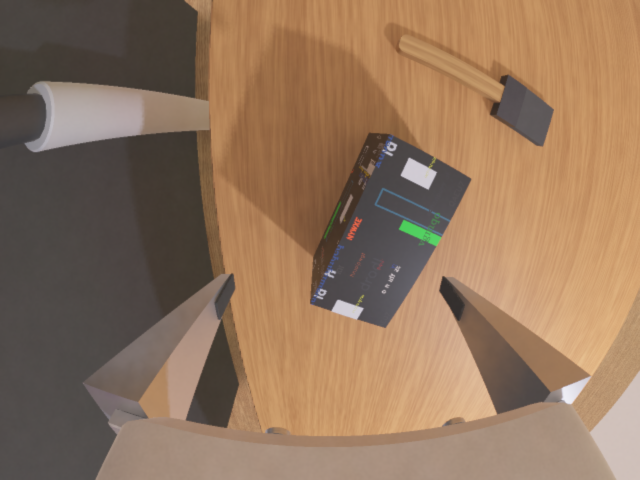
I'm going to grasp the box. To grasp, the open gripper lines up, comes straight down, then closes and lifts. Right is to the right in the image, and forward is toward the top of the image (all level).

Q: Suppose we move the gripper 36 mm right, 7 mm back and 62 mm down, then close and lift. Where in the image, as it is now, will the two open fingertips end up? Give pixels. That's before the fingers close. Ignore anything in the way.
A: (312, 245) and (452, 247)

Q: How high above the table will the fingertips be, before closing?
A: 77 mm

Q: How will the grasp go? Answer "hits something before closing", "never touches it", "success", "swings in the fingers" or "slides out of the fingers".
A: success

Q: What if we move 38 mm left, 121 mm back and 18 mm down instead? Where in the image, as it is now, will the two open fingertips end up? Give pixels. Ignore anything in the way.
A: (221, 394) and (349, 402)

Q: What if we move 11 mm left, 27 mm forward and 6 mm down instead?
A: (210, 224) and (424, 228)
